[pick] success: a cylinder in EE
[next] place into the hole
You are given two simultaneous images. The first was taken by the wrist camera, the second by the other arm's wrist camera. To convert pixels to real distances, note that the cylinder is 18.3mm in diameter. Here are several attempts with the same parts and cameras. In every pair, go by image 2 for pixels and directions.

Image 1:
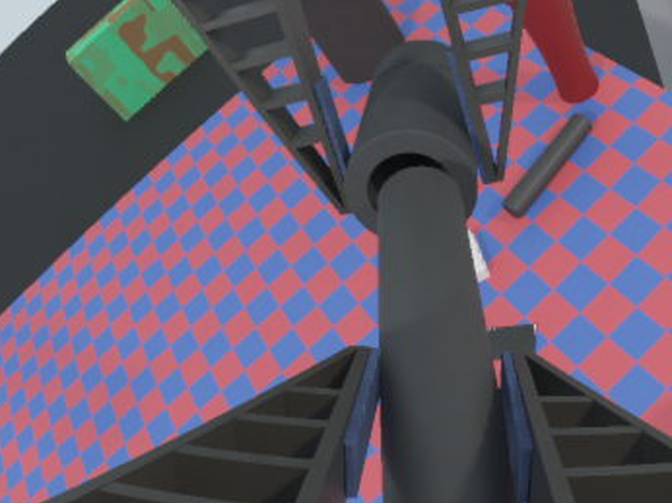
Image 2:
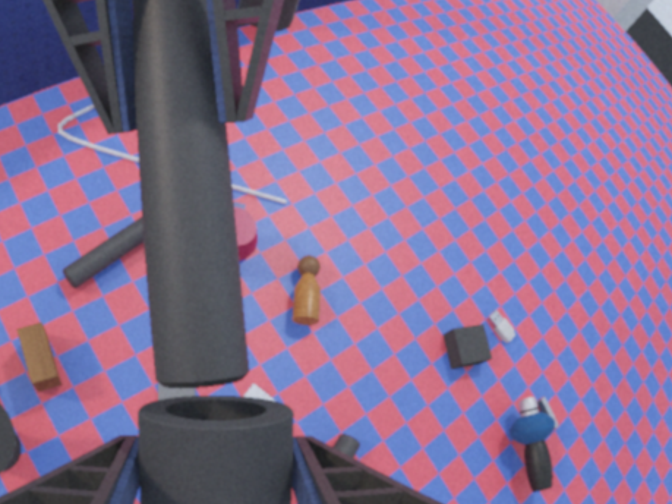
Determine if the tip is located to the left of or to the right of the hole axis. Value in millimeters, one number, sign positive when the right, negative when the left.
-2
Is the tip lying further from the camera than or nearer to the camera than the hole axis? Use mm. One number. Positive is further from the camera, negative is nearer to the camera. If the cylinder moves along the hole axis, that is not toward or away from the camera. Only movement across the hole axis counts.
0
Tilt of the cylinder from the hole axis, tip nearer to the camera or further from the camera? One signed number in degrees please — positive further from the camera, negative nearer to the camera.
-2
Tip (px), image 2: (203, 382)
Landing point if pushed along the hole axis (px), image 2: (203, 409)

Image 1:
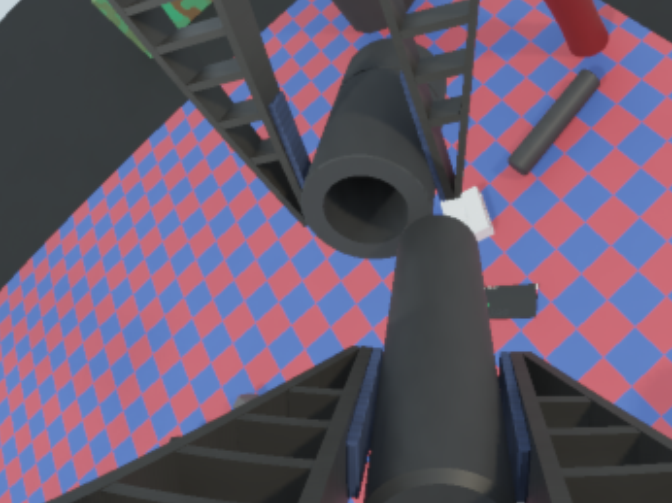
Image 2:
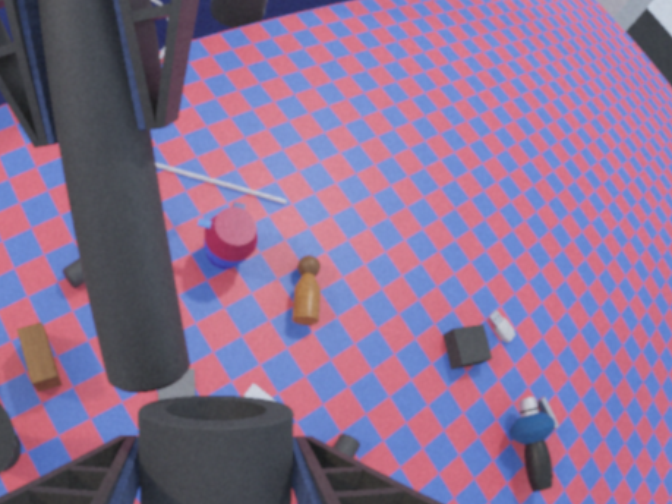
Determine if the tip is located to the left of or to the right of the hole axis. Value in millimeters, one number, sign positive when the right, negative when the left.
-14
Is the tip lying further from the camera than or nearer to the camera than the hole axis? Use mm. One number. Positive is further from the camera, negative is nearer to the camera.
12
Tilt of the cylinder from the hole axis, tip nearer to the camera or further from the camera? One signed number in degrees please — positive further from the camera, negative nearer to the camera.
18
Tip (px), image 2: (149, 375)
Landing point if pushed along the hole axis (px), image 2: (149, 397)

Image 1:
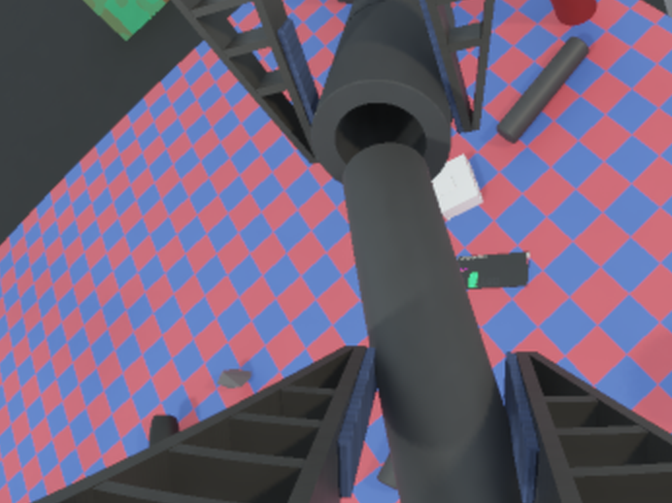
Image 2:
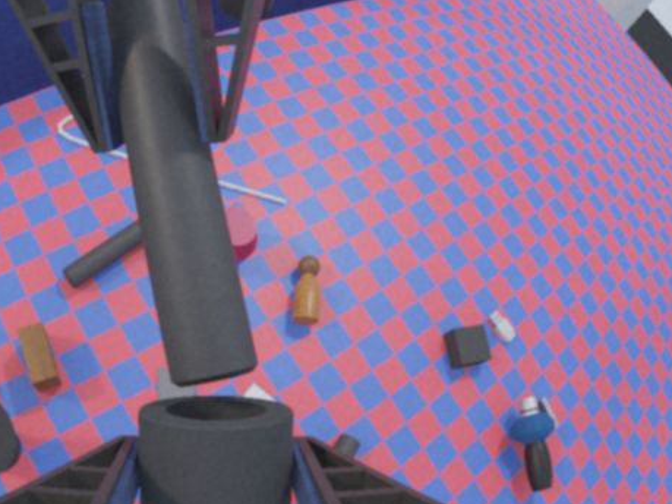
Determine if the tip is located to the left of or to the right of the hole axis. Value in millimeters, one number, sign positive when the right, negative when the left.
0
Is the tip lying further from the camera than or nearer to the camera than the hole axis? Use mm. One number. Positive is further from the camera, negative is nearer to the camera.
5
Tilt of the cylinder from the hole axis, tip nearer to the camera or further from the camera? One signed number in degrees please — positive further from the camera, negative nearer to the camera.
-5
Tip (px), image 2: (216, 378)
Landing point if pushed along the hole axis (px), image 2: (216, 404)

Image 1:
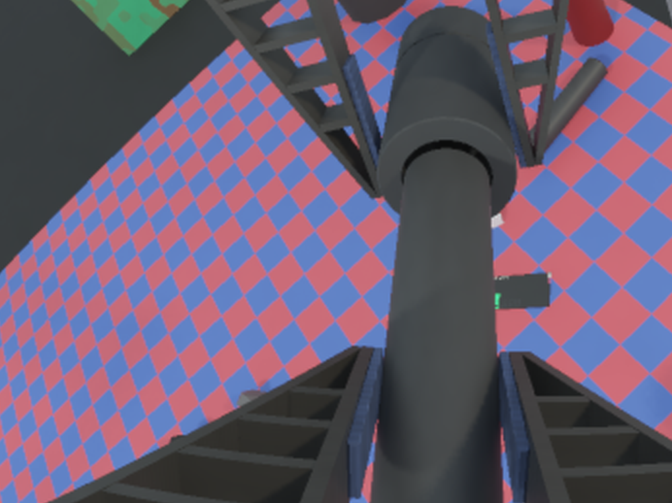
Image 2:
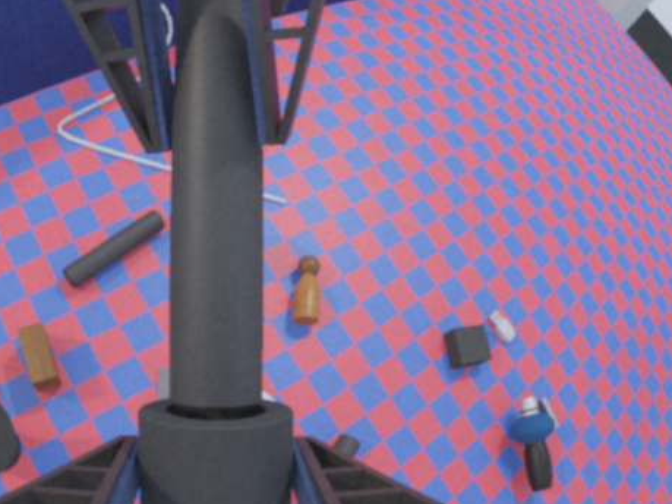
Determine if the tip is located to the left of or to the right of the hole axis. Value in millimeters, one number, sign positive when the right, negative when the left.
0
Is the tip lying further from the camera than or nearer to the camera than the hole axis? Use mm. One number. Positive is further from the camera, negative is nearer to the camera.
0
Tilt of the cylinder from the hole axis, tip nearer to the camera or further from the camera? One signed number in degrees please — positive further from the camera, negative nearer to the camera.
0
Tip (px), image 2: (215, 404)
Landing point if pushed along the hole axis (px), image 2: (215, 409)

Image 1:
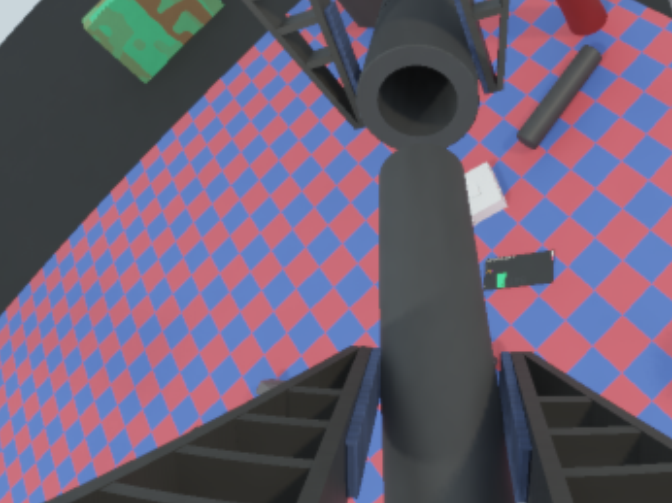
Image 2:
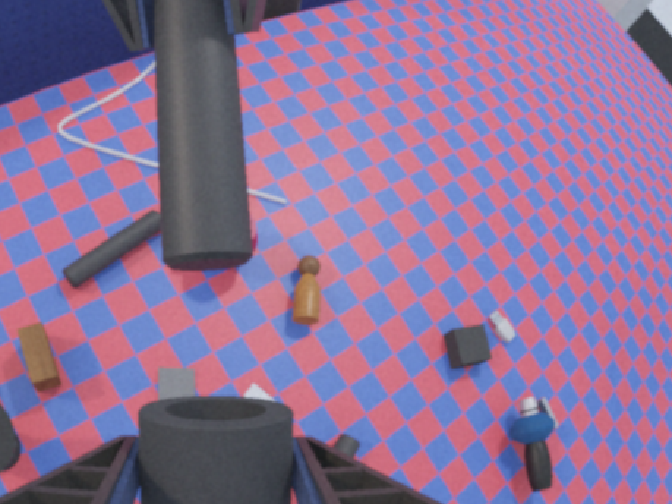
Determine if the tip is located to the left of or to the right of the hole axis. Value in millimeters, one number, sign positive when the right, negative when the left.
-2
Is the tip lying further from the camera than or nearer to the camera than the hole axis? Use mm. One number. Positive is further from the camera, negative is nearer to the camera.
3
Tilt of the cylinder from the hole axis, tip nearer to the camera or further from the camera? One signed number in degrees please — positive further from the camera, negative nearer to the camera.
-5
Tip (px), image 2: (208, 265)
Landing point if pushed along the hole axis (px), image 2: (207, 405)
